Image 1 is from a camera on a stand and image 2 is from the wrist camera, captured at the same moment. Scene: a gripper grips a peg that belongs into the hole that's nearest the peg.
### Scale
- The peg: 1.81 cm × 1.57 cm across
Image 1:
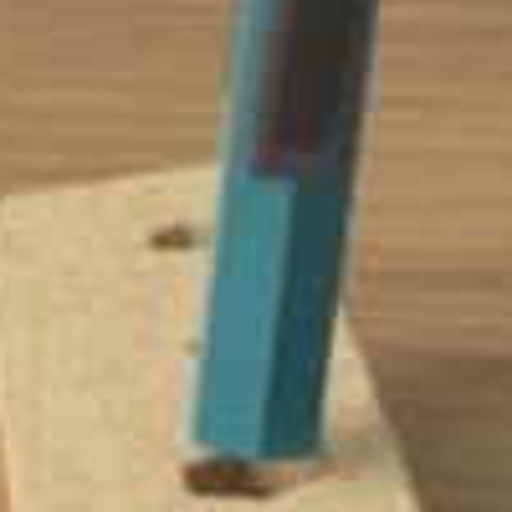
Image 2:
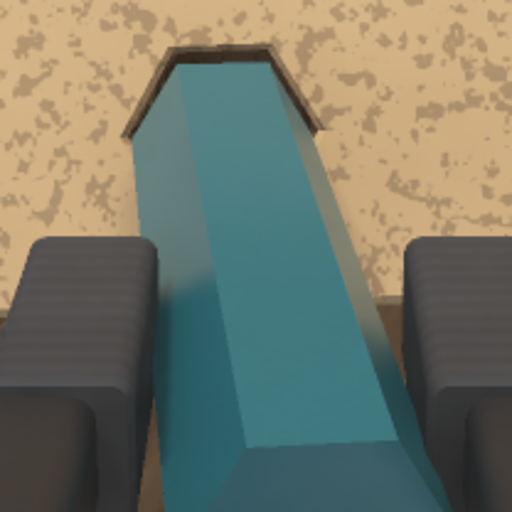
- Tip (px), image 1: [251, 442]
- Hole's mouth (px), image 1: [255, 469]
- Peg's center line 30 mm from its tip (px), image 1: [282, 207]
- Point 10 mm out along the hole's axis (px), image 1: [245, 395]
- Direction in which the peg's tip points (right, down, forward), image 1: [-0.11, 0.97, 0.20]
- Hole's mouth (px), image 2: [223, 134]
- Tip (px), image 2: [222, 137]
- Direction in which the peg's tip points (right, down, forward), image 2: [-0.12, -0.28, 0.95]
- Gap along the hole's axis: 4 mm
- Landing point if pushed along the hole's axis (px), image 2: [223, 134]
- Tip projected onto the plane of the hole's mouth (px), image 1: [255, 469]
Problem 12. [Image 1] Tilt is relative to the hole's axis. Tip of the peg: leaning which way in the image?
Left
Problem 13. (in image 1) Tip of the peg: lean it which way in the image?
Right
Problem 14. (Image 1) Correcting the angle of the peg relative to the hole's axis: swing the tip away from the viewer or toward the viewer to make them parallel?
Away
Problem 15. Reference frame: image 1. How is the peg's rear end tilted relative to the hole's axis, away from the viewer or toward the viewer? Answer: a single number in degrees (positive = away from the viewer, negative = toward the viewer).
7
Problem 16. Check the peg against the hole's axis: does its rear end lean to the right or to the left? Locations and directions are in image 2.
Right
